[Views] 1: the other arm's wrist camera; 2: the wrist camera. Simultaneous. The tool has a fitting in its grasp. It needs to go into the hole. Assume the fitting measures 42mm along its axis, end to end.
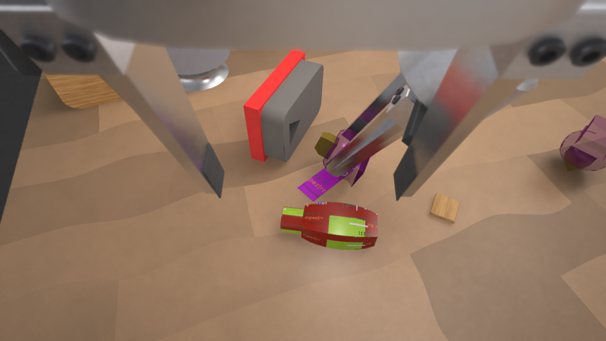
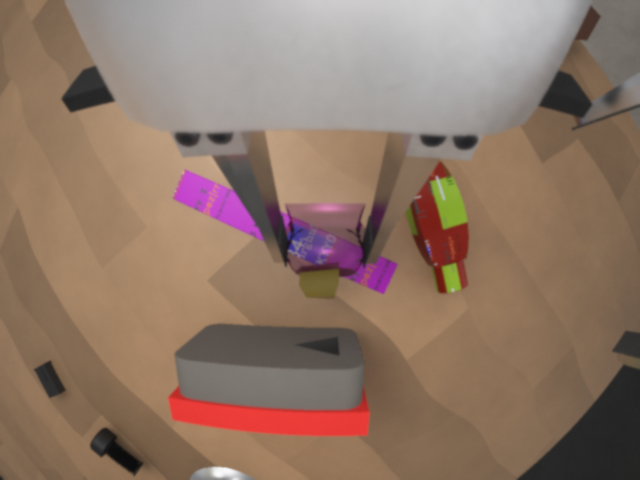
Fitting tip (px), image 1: (319, 138)
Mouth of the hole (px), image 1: (293, 129)
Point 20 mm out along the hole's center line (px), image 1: (315, 136)
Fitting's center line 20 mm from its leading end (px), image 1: (340, 150)
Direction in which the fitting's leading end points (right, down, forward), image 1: [-0.87, -0.50, -0.01]
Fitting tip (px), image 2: (325, 297)
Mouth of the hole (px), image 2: (323, 345)
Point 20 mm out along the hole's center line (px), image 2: (323, 305)
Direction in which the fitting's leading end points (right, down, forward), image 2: [-0.01, 0.96, -0.28]
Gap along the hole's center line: 23.8 mm
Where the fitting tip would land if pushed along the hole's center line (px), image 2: (324, 345)
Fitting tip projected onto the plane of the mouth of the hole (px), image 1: (293, 130)

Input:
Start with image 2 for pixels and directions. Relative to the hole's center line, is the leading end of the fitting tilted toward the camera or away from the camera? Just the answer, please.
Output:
Toward

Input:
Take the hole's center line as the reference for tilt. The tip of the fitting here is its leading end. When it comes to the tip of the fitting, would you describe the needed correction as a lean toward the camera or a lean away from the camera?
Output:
Away

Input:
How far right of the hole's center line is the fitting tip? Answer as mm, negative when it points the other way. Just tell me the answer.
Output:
0.5
